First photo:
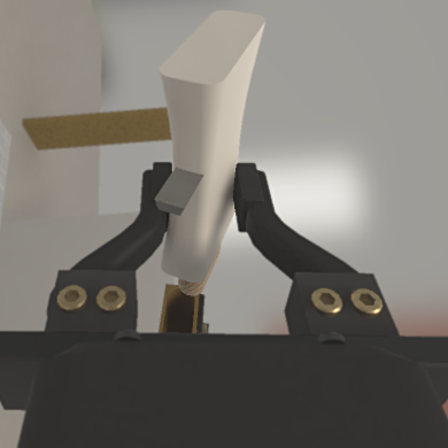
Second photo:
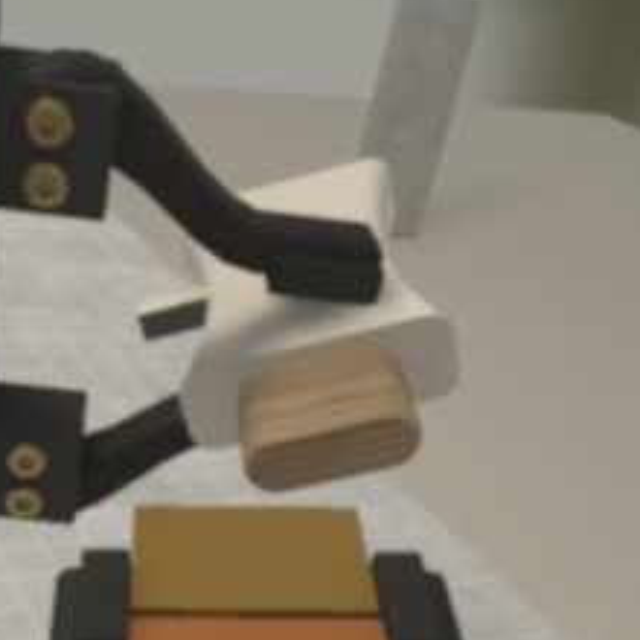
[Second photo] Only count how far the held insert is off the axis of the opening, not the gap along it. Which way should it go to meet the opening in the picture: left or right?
Left

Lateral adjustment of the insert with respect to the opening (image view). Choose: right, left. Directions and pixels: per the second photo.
Left

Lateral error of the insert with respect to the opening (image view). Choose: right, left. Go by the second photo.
Right

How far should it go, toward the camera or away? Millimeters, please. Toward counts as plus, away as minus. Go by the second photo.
-3 mm
